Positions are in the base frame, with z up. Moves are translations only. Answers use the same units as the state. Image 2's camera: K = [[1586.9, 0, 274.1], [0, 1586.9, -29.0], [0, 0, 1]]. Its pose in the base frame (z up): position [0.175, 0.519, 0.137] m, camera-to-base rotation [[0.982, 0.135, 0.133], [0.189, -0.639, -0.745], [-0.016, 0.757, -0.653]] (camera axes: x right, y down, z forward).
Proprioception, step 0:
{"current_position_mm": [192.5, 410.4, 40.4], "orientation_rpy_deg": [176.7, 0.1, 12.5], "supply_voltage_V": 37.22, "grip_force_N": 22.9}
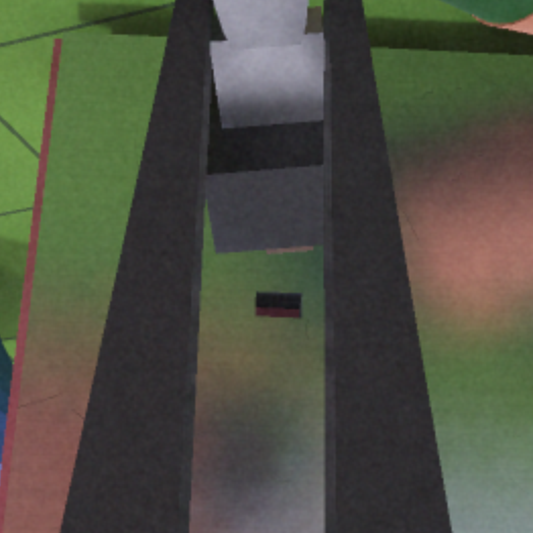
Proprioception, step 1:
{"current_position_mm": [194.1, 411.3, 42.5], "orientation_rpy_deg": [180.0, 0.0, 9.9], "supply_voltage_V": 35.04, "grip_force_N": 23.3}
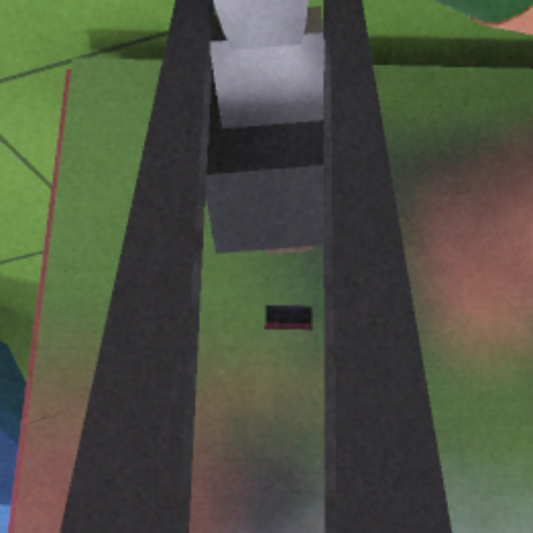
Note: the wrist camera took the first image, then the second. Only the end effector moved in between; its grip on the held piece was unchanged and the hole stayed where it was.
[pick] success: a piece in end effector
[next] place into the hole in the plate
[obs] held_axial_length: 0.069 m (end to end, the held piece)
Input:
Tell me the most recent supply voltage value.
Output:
35.04 V
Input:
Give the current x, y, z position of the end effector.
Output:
[194.1, 411.3, 42.5]
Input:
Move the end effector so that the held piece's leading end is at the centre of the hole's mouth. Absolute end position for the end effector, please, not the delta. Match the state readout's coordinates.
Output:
[199.0, 386.0, 37.4]
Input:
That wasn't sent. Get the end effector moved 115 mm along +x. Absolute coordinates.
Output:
[309.1, 411.3, 42.5]
